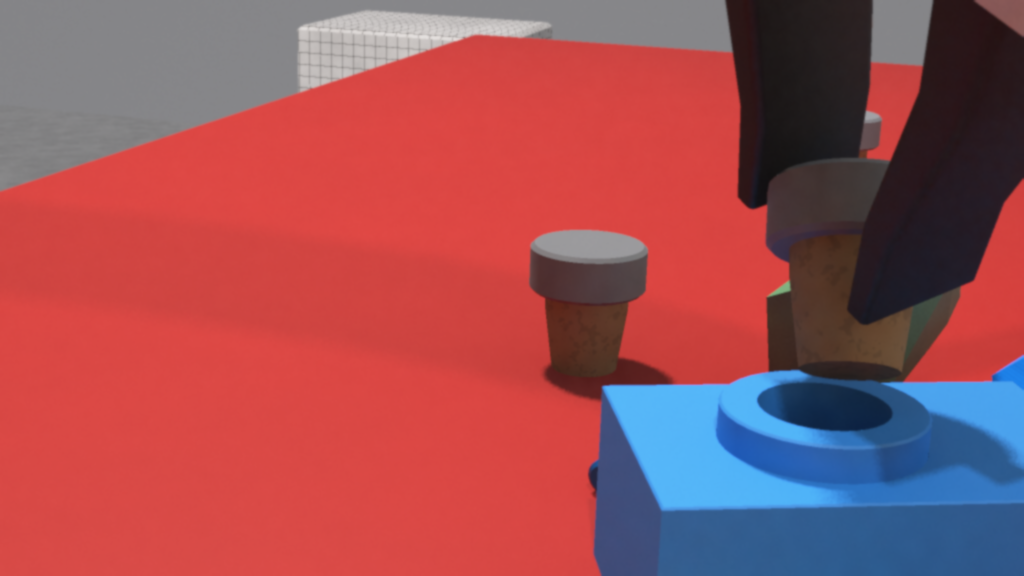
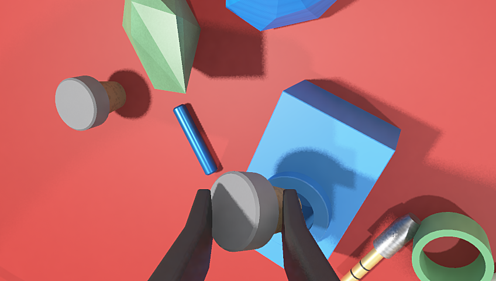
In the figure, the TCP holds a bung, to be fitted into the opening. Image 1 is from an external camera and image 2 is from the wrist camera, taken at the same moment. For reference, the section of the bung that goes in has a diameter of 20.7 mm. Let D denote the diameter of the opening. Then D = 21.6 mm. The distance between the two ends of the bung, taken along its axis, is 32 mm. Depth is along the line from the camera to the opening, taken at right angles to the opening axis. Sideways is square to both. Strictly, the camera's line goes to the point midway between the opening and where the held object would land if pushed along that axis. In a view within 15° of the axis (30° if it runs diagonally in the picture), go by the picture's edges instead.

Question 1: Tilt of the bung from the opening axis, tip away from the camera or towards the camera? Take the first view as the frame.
Towards

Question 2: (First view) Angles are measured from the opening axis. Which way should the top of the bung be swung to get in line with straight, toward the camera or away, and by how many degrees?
Toward the camera, 30°

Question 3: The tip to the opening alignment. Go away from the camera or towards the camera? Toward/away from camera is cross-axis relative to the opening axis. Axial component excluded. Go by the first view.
Towards

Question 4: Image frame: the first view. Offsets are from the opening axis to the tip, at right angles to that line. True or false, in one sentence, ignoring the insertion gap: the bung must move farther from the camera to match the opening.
False, it must not move farther from the camera.

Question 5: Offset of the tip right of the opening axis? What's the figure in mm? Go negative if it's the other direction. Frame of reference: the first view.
+3.4

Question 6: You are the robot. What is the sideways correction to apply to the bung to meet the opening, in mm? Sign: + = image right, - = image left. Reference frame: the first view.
-3.4 mm

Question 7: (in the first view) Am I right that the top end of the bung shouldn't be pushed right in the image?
No

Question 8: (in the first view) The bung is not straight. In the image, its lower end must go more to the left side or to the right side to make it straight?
left

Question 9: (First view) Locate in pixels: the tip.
(849, 371)

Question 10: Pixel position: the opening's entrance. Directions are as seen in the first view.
(824, 405)

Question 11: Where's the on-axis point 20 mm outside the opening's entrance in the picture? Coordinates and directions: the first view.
(836, 287)

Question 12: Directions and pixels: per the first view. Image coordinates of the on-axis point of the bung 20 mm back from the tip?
(853, 252)

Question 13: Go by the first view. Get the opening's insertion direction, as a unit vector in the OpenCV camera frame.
[-0.03, 0.96, 0.29]

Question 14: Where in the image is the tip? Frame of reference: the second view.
(286, 209)

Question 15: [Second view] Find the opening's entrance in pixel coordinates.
(289, 213)

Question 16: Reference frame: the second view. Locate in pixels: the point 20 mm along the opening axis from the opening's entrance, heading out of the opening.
(273, 235)

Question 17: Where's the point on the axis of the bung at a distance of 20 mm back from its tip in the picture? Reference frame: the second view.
(252, 210)

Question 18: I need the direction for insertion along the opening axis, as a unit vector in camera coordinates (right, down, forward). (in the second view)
[0.38, -0.26, 0.89]

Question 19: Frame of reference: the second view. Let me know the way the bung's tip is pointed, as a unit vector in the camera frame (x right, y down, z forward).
[0.70, 0.11, 0.70]

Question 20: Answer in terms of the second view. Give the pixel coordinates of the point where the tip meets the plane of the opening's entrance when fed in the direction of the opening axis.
(290, 204)

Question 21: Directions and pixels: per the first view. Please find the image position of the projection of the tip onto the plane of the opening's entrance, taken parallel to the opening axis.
(846, 402)

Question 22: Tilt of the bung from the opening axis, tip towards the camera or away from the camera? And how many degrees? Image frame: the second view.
4° away

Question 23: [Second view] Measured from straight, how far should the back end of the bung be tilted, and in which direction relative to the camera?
4°, away from the camera
